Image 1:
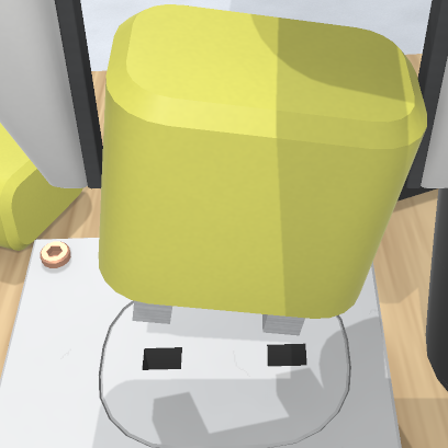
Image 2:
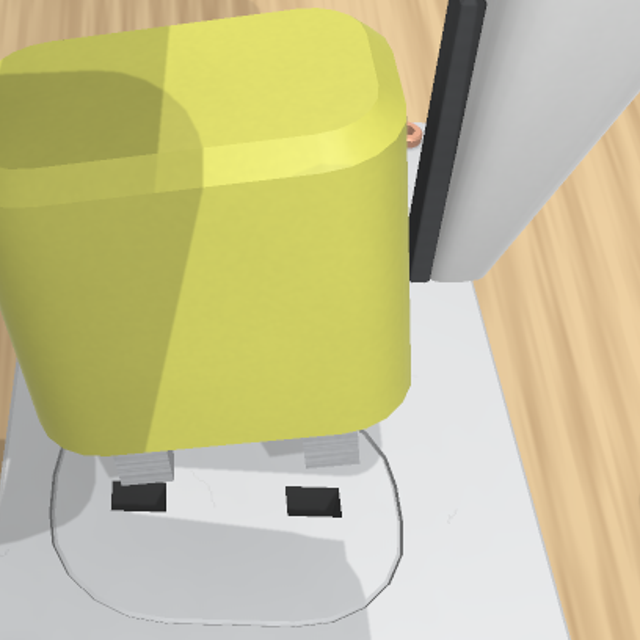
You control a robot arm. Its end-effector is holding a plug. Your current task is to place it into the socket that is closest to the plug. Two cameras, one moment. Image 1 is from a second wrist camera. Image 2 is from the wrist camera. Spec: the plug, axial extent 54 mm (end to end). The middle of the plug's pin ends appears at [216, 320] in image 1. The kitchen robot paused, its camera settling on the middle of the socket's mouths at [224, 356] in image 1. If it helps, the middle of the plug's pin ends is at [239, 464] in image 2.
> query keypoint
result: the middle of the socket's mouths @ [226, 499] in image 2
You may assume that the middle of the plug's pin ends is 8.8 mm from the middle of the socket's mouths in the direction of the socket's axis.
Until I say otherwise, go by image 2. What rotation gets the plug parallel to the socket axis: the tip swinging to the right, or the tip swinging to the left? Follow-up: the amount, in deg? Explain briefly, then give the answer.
Tip at [239, 464]
50 mm back along its center line: [178, 124]
If it were straight, that would be at [288, 121]
The difference has a component of 108.1 px to the left
At about 11.01 px/mm, that's 108.1 / 11.01 = 9.8 mm
Its tail end leans asin(9.8 / 50) = 11° that way, so its tip points to the right
Answer: left, 11 degrees
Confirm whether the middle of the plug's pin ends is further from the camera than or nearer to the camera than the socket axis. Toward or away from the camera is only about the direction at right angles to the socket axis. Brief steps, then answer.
Image 2: tip at [239, 464], socket at [226, 499]
Image 1: tip at [216, 320], socket at [224, 356]
Let g be the gap along the axis, d the offset away from image 2's camera, and s the offset to the right in image 2
s ≈ 1.0 mm
In image 2 it looks 4.3 mm out along the axis: 0.6 g + 0.8 d = 4.3
In image 1 it looks 6.2 mm out along the axis: 0.57 g - 0.8 d + 0.21 s = 6.2
Solving: g = 8.8 mm, d = -1.2 mm
Answer: nearer
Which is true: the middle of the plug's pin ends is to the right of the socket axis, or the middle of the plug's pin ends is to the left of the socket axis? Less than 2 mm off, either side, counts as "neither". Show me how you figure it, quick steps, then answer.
Tip at [239, 464], socket at [226, 499]
Gap along the axis ≈ 8.8 mm
Pushed straight in, it lands at [233, 508]
Its miss has a component of 7.8 px to the right
Scale that way ≈ 8.0 px/mm
Offset = 7.8 / 8.0 = 1.0 mm
Answer: neither
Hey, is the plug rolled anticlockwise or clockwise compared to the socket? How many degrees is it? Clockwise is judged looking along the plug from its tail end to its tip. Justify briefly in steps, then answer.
Across its tip, its midline runs from [123, 474] to [358, 453]
Matched to the socket, that would run from [123, 474] to [358, 453]
So it's rolled about 0°
Answer: 0 degrees
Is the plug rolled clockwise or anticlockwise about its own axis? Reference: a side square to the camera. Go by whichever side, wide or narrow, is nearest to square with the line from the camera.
clockwise
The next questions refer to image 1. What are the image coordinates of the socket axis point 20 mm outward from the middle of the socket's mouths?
[216, 284]
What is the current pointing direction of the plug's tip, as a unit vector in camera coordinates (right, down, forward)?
[-0.15, 0.71, 0.69]
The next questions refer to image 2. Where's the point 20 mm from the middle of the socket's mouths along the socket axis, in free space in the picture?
[240, 393]
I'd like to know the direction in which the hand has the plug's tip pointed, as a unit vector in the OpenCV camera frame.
[0.15, 0.73, 0.67]
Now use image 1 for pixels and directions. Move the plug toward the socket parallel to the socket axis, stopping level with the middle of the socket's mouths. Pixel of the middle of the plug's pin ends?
[220, 350]
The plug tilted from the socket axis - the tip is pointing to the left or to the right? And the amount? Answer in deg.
left, 11 degrees
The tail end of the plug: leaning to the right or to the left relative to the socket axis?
right
